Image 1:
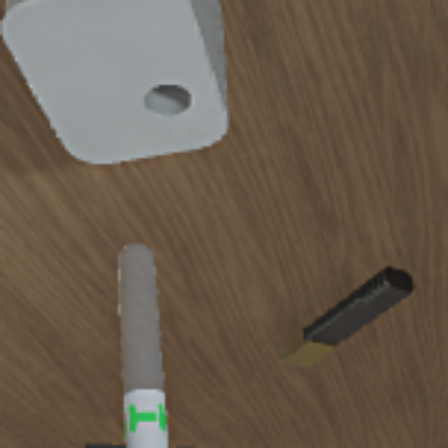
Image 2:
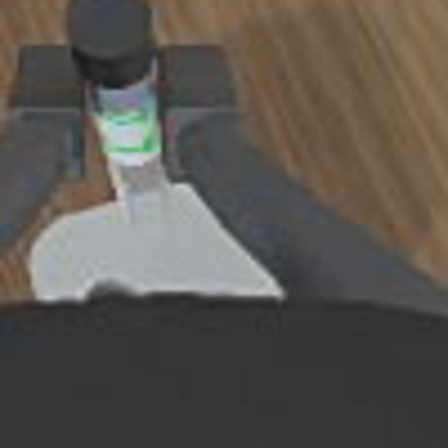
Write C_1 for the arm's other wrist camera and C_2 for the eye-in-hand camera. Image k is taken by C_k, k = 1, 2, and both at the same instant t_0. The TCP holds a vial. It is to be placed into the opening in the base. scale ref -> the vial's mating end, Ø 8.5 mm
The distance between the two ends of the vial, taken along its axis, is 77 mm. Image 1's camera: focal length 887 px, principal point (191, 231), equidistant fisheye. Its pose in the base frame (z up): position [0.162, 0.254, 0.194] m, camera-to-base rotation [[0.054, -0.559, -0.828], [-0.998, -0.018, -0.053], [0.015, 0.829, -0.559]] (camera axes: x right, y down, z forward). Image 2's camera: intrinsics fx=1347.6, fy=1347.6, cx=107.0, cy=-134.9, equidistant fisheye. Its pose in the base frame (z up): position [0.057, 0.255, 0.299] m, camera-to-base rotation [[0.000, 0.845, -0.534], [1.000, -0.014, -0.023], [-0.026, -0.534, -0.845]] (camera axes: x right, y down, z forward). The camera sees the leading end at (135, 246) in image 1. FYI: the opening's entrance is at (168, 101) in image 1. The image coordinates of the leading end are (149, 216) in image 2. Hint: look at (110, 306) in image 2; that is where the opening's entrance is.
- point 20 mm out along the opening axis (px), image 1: (168, 163)
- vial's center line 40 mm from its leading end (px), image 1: (144, 405)
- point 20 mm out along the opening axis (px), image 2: (108, 281)
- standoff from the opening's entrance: 40 mm
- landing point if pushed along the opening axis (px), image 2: (148, 277)
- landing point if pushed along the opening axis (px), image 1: (139, 116)
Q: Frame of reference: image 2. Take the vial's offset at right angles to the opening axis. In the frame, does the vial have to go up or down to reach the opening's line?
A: It has to go down in the frame.
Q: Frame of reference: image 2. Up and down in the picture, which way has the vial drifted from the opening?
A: Up
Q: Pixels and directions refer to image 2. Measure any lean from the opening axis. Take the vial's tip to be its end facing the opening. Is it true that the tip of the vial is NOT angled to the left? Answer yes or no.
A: yes
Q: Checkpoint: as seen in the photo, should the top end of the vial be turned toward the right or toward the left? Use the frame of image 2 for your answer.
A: right
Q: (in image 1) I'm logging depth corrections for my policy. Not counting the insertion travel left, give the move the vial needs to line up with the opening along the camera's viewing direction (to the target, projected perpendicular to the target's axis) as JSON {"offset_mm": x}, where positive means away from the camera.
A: {"offset_mm": -6}
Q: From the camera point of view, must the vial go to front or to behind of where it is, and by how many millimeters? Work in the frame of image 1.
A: To front, 6 mm
